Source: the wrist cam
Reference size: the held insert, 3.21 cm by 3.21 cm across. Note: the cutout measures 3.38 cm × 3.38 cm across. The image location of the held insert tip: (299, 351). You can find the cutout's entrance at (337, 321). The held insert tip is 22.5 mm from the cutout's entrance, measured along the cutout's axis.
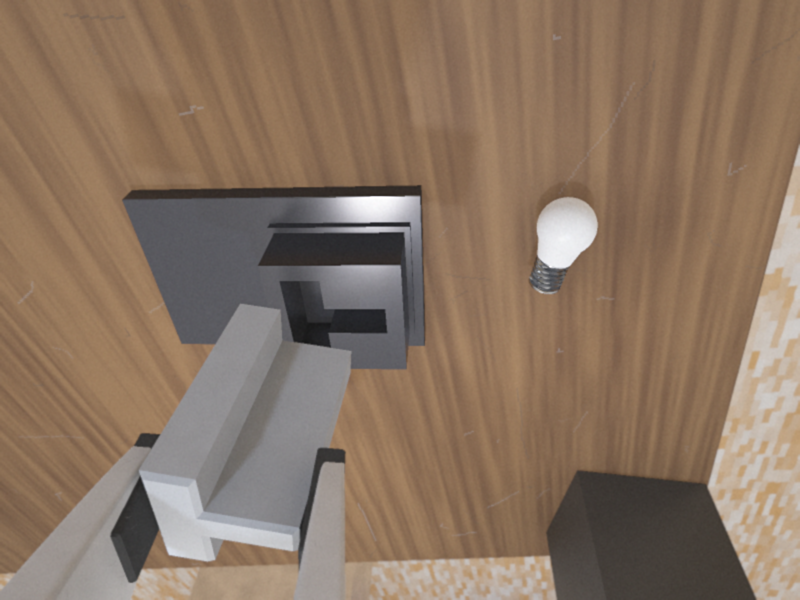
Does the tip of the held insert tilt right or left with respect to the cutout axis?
right
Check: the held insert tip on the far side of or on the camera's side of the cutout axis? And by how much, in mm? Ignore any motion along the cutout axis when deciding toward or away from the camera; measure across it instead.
camera's side, 4 mm
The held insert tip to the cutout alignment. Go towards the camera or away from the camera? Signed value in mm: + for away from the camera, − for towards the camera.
4
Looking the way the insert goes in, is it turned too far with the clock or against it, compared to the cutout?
With it
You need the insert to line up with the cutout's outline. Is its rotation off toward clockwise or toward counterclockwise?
It's off toward clockwise.
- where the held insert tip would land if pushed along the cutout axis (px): (313, 304)
